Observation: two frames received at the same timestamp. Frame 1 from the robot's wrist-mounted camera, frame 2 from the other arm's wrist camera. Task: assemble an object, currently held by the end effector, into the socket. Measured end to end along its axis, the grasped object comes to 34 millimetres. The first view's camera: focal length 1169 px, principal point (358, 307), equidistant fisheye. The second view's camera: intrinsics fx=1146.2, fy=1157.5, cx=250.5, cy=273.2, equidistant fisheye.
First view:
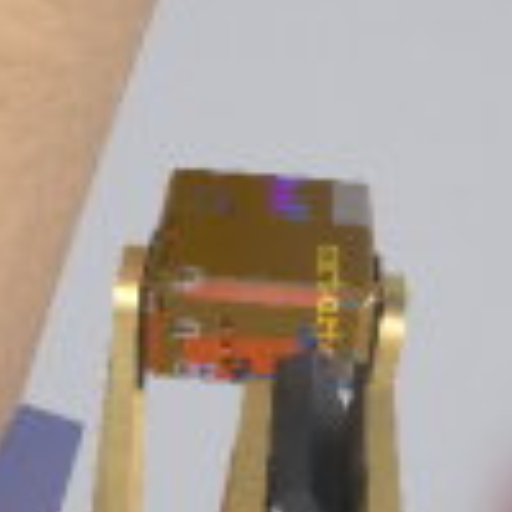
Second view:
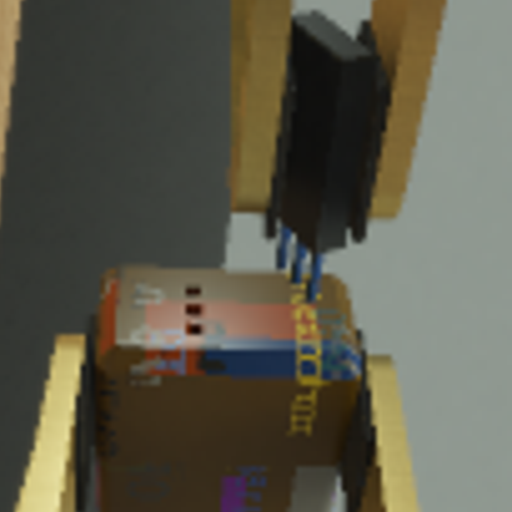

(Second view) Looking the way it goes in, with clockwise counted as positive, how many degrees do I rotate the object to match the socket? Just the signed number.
+28

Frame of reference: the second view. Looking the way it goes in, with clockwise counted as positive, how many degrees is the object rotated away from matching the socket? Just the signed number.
-28

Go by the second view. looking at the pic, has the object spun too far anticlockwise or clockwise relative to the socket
anticlockwise

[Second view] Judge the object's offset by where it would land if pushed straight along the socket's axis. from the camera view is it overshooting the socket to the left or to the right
to the right

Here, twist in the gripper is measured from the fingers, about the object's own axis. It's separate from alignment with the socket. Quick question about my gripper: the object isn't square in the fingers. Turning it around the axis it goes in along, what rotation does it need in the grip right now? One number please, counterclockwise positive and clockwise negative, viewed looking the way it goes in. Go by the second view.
-28°

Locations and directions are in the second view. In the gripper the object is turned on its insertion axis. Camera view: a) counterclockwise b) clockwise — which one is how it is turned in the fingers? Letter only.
a

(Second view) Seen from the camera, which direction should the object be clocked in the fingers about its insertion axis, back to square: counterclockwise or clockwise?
clockwise

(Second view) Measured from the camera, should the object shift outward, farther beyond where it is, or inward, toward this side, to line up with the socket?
Inward
